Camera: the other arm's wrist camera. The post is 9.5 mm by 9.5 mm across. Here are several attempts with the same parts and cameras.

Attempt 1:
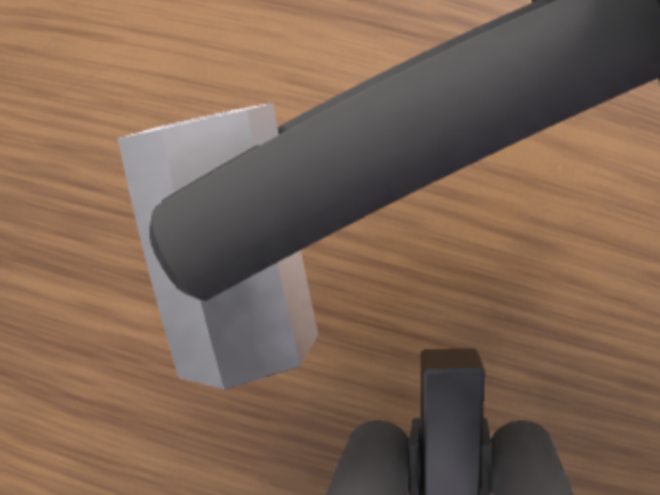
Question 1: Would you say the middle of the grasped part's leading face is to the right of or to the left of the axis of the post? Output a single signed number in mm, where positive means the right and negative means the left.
-31.4
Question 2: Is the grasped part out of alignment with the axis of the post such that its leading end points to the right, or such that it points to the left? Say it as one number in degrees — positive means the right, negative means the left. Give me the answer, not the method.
9
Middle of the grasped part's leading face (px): (249,357)
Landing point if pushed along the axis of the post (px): (250,368)

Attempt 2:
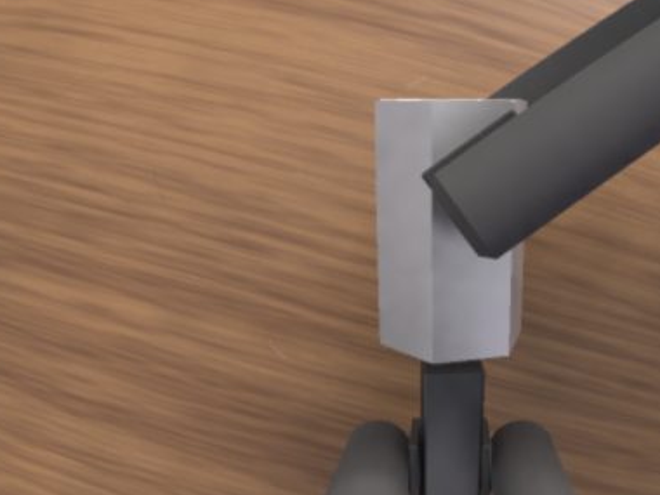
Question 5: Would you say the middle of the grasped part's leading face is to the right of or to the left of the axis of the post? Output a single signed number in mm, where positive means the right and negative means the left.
0.0
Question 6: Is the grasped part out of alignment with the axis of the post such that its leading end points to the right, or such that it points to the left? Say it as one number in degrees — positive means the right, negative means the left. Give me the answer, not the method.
1
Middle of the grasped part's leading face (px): (452,338)
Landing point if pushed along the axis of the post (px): (452,358)

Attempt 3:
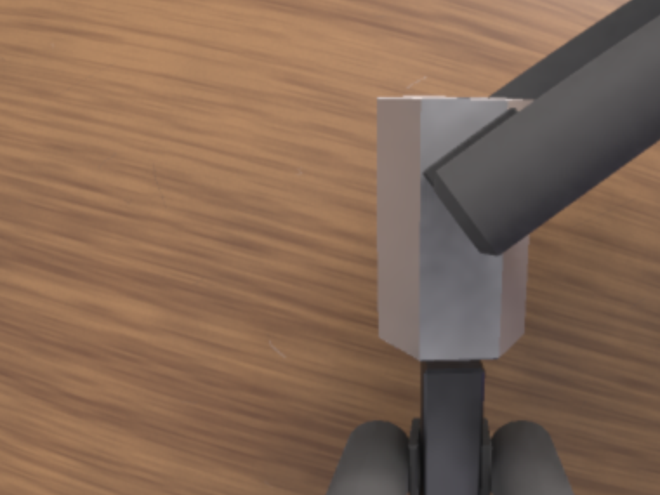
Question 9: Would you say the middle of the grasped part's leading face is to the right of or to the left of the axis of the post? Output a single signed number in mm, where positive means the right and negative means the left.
0.0
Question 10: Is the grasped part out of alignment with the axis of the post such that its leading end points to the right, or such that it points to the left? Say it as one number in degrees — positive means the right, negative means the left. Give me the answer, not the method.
0
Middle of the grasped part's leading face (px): (452,337)
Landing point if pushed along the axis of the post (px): (451,358)

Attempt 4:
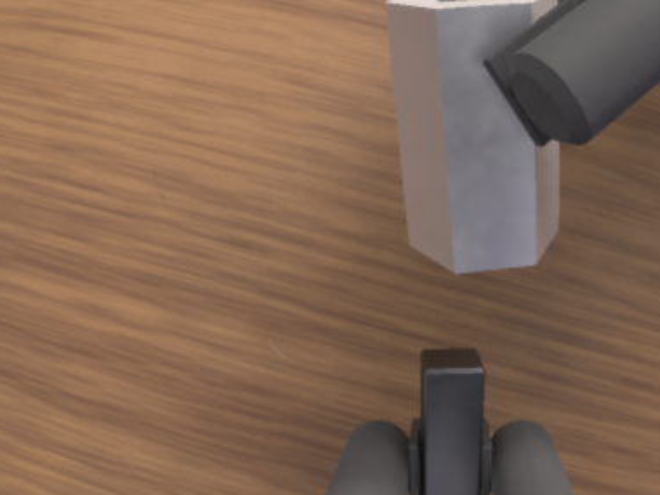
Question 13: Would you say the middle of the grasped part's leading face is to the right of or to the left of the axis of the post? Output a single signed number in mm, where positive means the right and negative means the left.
4.7
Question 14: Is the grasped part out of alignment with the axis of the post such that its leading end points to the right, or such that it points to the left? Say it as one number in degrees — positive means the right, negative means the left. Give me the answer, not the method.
4
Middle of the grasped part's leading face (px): (485,238)
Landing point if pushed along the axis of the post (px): (481,356)

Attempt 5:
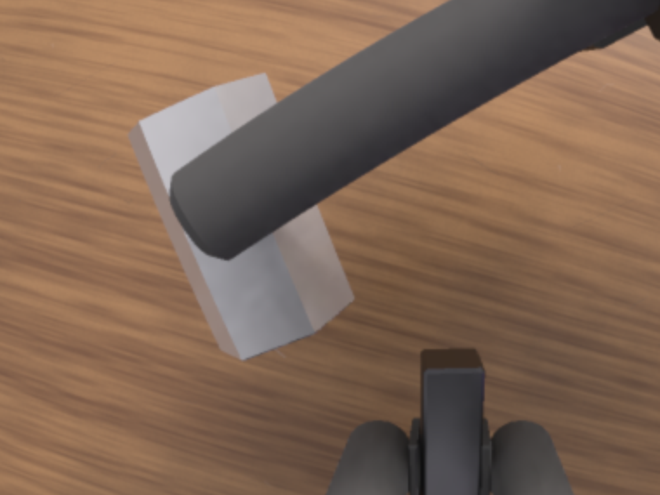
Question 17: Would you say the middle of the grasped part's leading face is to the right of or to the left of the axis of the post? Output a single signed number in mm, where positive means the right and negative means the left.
-25.5
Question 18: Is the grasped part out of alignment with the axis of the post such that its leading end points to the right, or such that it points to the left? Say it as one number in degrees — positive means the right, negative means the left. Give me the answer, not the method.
20
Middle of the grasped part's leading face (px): (286,326)
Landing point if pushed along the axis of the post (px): (289,362)

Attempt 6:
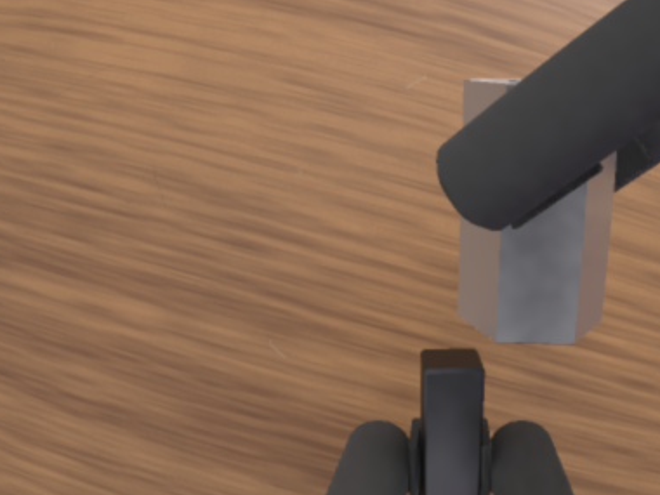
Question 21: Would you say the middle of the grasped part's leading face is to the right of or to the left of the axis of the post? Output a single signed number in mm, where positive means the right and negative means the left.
12.1
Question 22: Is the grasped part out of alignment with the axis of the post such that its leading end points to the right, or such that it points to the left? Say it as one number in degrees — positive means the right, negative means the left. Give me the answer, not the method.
-1
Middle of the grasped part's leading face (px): (530,319)
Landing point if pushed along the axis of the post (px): (527,356)

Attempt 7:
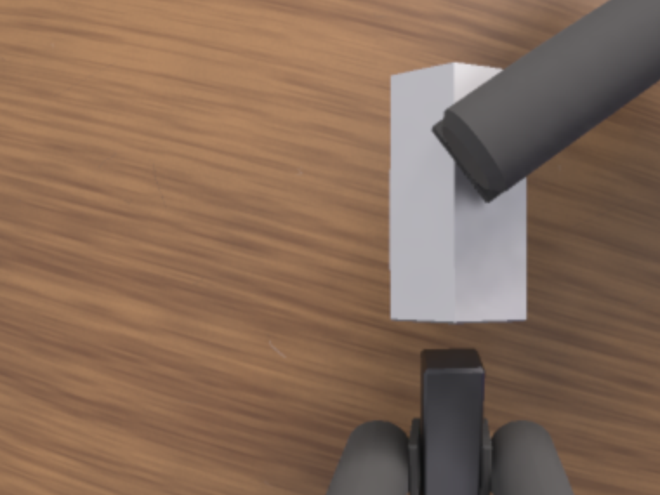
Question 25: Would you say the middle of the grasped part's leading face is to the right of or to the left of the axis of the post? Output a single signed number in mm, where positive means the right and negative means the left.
1.3
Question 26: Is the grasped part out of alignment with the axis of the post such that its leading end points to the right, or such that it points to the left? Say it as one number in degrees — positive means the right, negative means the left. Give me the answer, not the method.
1
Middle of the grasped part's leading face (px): (460,318)
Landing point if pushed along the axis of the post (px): (459,360)

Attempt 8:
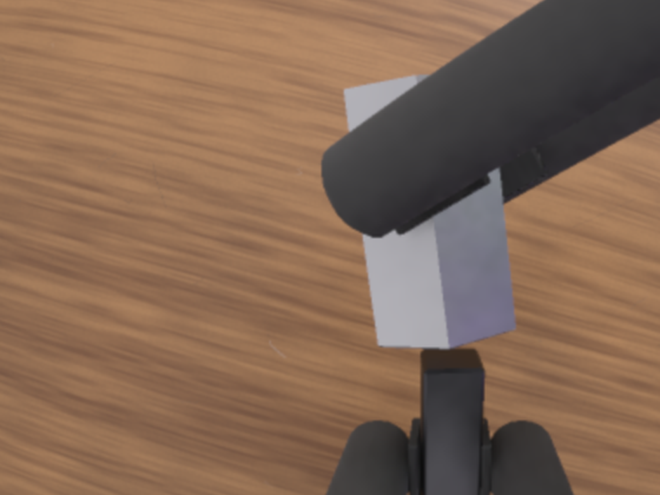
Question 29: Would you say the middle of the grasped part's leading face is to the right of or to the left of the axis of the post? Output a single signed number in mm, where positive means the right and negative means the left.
-1.0
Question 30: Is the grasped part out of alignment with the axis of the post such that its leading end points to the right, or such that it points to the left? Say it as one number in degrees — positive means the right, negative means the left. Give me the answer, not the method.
8
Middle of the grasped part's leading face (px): (445,329)
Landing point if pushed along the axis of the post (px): (445,366)
